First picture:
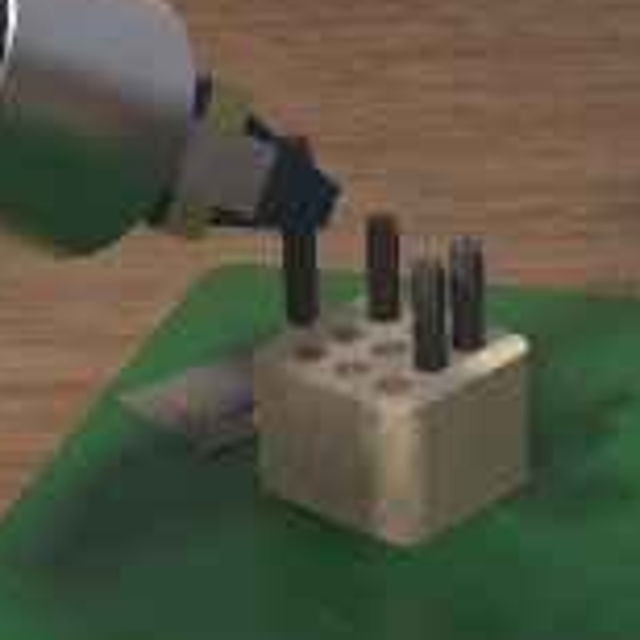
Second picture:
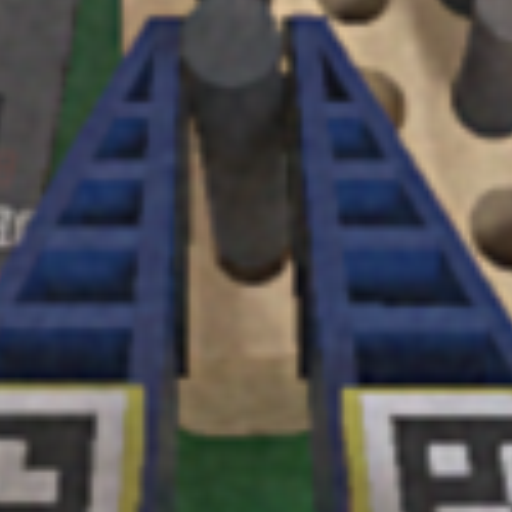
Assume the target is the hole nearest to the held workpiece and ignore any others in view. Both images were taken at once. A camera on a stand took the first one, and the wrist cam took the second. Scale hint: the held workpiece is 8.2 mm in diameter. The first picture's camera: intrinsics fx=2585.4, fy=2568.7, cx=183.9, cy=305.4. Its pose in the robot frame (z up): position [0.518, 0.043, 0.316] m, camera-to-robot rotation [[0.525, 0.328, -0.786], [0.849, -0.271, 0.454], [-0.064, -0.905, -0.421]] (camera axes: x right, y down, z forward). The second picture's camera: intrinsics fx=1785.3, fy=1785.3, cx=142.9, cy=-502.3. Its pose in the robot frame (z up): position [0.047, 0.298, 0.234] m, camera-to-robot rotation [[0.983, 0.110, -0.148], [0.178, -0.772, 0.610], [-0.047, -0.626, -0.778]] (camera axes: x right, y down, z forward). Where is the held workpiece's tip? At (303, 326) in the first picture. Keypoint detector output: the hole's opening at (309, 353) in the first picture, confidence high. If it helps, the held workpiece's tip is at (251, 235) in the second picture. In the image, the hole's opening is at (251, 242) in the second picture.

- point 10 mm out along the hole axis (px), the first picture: (307, 316)
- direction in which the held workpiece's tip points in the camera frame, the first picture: [0.07, 0.92, 0.38]
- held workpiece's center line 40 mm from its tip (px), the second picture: (235, 80)
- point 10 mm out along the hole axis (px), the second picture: (251, 212)
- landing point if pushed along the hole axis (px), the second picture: (251, 257)
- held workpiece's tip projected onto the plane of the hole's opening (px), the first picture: (304, 355)
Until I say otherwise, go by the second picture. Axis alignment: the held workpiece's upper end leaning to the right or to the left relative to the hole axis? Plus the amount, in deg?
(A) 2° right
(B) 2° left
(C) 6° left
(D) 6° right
B
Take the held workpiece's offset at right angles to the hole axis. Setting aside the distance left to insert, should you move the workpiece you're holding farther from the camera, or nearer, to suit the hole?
Farther
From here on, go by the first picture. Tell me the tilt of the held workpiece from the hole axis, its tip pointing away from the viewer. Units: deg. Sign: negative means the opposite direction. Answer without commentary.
-2
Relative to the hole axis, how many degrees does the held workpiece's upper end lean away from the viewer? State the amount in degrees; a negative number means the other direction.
2
